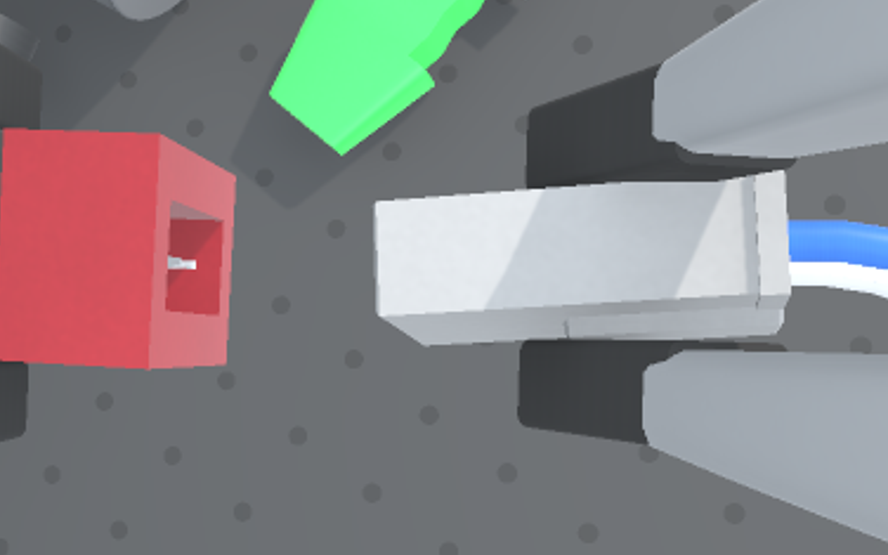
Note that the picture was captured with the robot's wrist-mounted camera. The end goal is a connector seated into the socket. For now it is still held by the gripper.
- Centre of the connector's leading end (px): [398, 279]
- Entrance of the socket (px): [196, 262]
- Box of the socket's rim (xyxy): [165, 199, 223, 315]
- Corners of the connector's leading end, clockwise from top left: [371, 201], [417, 248], [420, 345], [375, 316]
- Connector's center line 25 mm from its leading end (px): [723, 258]
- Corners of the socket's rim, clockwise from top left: [170, 199], [223, 220], [218, 315], [165, 310]
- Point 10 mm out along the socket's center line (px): [310, 267]
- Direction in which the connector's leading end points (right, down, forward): [-0.97, 0.05, 0.24]
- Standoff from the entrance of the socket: 18.3 mm
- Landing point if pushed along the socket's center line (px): [174, 268]
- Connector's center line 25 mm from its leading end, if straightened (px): [721, 294]

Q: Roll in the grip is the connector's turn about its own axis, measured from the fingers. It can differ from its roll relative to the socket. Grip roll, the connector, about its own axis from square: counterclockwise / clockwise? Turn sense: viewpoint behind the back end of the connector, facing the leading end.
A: Clockwise

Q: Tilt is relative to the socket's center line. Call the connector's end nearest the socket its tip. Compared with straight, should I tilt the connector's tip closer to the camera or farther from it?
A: Closer to the camera.

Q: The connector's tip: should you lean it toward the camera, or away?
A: toward

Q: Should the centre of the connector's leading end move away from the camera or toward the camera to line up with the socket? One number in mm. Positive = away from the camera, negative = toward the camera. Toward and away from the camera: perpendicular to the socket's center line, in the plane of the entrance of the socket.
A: 8.2

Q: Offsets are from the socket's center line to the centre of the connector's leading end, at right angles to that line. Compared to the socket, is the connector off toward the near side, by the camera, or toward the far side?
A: Toward the near side, 8.2 mm.

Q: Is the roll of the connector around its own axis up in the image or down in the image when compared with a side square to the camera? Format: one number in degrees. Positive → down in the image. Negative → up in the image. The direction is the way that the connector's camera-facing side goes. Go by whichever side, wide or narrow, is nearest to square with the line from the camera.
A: -9

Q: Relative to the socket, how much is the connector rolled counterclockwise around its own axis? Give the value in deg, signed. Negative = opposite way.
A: -6

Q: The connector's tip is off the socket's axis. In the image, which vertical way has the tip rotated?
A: Down
